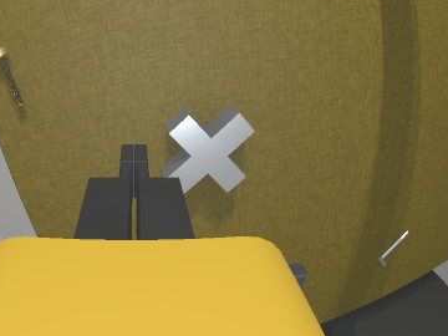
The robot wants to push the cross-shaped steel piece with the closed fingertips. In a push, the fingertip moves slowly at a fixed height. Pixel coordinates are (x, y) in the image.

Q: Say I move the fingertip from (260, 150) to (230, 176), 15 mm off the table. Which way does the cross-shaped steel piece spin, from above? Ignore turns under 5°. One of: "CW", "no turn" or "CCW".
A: CW
